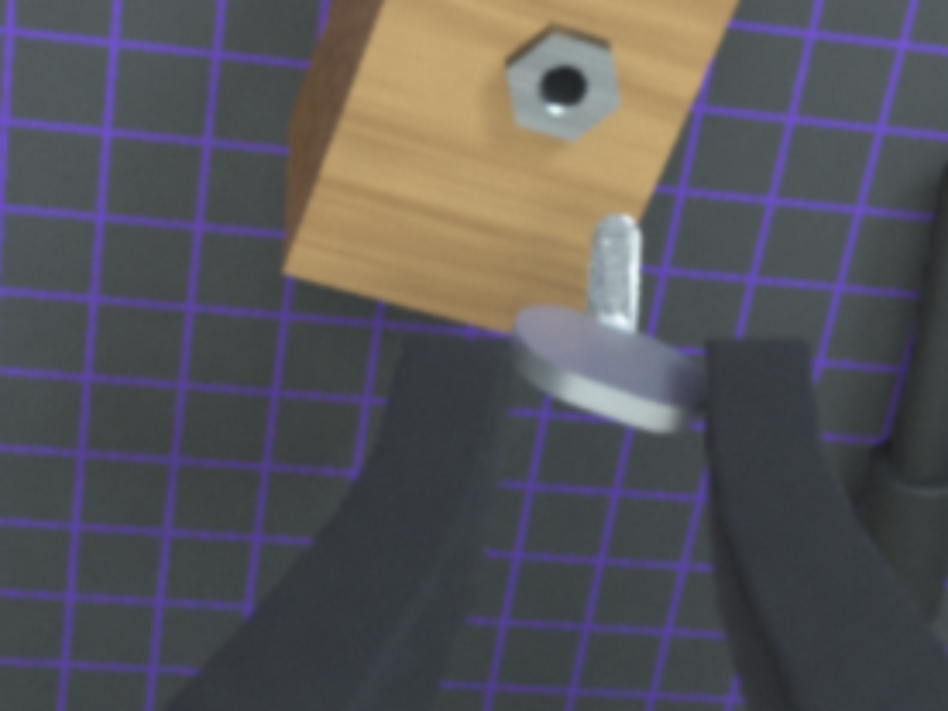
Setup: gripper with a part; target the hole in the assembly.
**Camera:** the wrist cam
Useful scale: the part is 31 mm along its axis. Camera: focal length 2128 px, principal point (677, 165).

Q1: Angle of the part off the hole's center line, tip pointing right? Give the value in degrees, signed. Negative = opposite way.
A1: 6

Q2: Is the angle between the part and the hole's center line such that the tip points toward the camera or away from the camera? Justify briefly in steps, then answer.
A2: Tip at (616, 235)
30 mm back along its center line: (605, 398)
If it were straight, that would be at (664, 446)
The difference has a component of 54.2 px toward the camera
At about 11.53 px/mm, that's 54.2 / 11.53 = 4.7 mm
Its rear end leans asin(4.7 / 30) = 9° that way, so its tip points away from the camera
Answer: Away

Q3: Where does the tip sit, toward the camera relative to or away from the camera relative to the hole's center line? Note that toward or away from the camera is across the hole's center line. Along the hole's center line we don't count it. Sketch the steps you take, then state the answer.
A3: Tip at (616, 235), hole at (563, 88)
Gap along the axis ≈ 23.3 mm
Pushed straight in, it lands at (588, 110)
Its miss has a component of 26.8 px away from the camera
Scale that way ≈ 9.62 px/mm
Offset = 26.8 / 9.62 = 2.8 mm
Answer: Away
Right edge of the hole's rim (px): (587, 83)
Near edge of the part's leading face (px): (612, 213)
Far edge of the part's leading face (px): (620, 257)
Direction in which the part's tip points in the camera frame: [0.00, -0.35, 0.94]
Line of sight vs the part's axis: 23 degrees
